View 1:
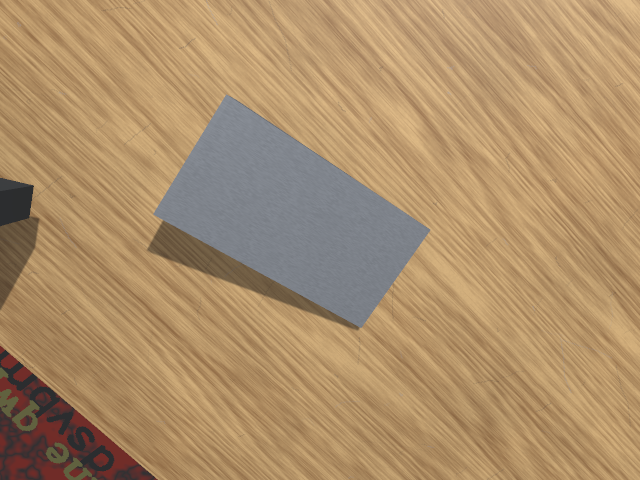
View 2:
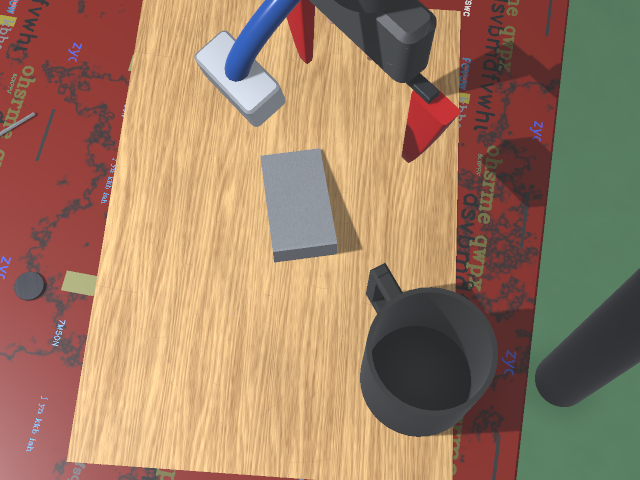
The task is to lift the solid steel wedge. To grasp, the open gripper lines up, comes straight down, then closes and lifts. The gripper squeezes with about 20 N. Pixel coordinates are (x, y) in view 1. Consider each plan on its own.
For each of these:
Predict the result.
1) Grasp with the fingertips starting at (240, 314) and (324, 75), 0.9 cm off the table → It's held firmly, and lifts cleanly.
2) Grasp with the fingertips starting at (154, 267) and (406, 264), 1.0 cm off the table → It slips out of the fingers as they lift.
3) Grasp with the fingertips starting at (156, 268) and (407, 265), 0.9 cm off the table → It slips out of the fingers as they lift.
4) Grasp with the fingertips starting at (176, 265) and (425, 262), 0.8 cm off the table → It slips out of the fingers as they lift.
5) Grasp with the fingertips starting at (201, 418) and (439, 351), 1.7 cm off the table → The fingers miss it, and close on air.
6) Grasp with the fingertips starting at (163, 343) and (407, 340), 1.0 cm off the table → The fingers miss it, and close on air.
